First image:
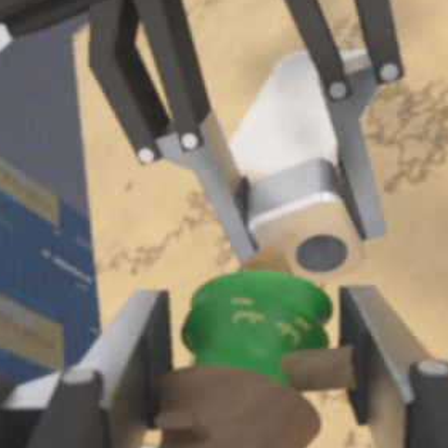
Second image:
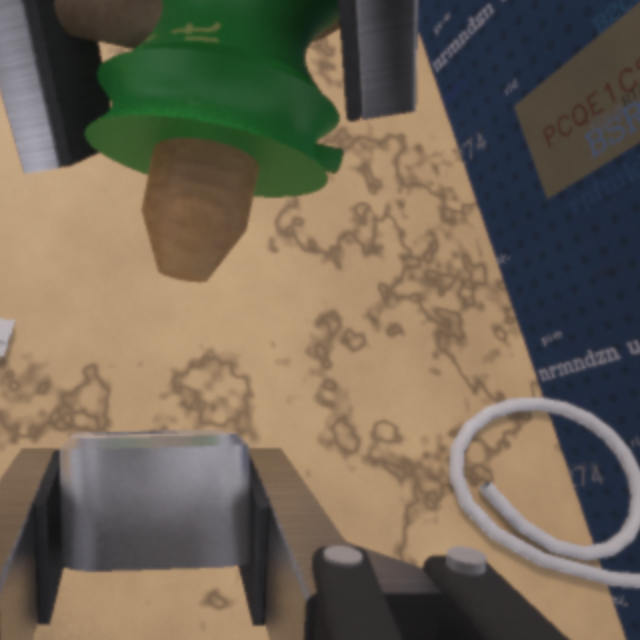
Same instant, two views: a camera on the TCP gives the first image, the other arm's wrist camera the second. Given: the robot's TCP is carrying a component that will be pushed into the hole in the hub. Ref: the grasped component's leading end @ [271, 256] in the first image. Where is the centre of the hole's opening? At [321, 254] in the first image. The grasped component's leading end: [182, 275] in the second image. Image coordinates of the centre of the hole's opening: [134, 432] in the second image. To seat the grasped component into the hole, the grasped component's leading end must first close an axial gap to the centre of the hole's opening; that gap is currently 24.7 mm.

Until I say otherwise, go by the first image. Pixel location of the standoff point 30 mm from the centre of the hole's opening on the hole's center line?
[332, 324]

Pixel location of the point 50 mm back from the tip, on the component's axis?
[232, 427]

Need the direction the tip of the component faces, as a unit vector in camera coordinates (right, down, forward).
[0.18, -0.71, 0.68]

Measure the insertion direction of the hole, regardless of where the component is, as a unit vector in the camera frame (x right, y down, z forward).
[-0.02, -0.66, 0.75]

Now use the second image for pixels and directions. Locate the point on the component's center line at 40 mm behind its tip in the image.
[232, 25]

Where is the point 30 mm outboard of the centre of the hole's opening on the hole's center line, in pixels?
[131, 276]

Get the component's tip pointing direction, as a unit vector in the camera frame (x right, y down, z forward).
[-0.20, 0.98, -0.04]

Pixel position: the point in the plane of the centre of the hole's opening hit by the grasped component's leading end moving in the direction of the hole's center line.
[186, 437]

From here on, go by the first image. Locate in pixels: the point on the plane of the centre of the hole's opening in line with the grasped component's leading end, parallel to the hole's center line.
[268, 200]

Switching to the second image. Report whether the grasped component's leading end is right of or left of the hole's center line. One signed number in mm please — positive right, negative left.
8.7

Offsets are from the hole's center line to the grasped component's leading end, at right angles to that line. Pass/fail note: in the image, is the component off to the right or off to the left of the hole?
Off to the right

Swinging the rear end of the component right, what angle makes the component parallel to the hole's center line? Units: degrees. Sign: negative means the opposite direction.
-13

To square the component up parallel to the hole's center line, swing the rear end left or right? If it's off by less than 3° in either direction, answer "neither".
left

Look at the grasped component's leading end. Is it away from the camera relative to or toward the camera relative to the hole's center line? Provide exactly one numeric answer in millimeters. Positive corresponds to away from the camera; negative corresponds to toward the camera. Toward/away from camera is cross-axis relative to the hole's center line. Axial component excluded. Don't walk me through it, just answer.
-27.4

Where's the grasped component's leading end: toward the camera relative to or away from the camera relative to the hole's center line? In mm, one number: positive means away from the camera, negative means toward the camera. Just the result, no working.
-27.4

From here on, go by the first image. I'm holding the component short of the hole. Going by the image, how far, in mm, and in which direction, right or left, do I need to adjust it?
14.7 mm, right

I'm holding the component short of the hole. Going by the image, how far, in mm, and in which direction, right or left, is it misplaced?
14.7 mm, left

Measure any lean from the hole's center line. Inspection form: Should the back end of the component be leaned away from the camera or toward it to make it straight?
The back end should be leaned 3° toward the camera.

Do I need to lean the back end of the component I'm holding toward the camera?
Yes.

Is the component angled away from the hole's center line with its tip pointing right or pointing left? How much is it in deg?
right, 12°
